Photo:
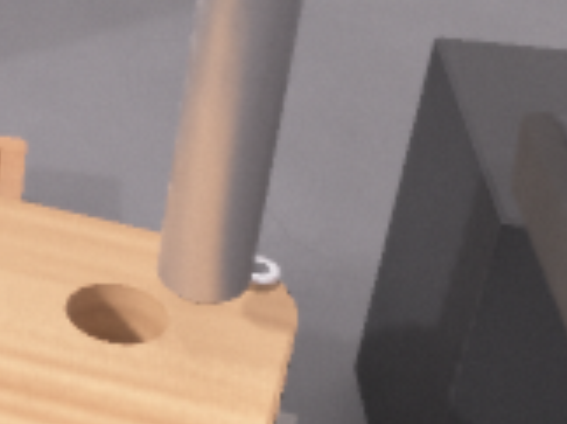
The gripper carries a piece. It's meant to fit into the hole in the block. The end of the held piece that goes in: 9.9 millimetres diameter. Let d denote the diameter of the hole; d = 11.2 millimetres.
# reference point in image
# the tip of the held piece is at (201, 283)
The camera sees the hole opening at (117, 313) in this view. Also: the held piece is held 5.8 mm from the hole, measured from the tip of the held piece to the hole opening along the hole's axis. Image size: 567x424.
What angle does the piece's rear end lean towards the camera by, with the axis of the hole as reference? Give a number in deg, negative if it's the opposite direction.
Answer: 4
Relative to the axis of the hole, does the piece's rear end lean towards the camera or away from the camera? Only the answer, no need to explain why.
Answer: Towards
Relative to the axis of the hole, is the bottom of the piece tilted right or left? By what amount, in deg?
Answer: Right, 1°
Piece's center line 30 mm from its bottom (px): (243, 38)
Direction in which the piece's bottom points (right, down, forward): [-0.07, 0.81, 0.59]
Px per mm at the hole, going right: 9.5
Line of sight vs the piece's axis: 53°
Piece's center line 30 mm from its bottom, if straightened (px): (251, 28)
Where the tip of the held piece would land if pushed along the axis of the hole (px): (193, 328)
